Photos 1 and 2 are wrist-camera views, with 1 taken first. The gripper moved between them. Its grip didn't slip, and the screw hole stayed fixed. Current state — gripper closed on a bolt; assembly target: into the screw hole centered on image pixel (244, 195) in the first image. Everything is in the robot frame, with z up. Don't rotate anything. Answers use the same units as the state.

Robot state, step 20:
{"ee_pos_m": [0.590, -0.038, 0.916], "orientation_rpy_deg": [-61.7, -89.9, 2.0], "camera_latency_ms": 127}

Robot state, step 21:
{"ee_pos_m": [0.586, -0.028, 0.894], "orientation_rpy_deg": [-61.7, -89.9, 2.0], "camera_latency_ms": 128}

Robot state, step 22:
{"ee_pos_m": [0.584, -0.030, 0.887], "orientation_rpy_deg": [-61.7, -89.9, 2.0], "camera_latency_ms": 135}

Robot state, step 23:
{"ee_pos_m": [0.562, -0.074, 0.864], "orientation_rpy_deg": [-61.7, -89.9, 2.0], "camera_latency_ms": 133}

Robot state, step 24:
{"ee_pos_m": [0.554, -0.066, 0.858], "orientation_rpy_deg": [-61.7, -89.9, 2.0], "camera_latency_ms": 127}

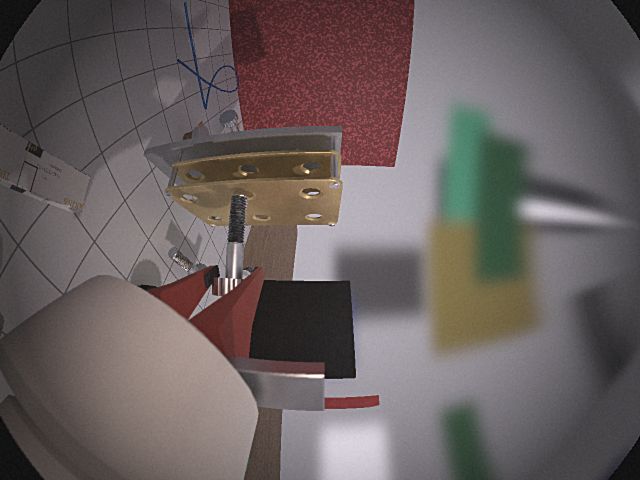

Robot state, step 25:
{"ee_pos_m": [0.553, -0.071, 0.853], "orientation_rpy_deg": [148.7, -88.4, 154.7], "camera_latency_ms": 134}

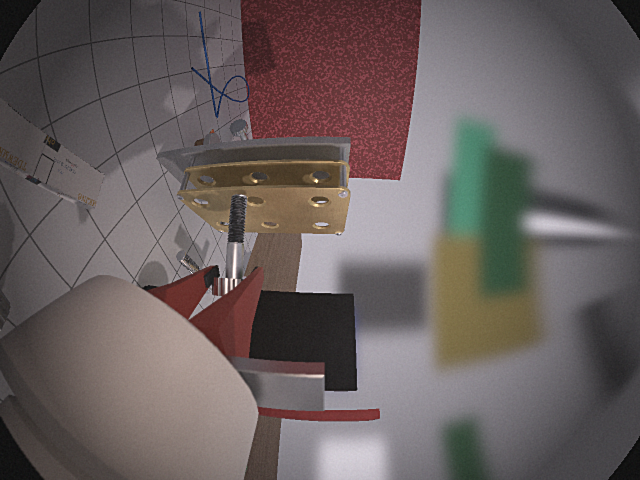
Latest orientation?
[148.7, -88.4, 154.7]

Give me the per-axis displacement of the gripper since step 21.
[-0.033, -0.043, -0.041]

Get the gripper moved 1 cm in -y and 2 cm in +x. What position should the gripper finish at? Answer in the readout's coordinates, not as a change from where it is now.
[0.573, -0.081, 0.853]
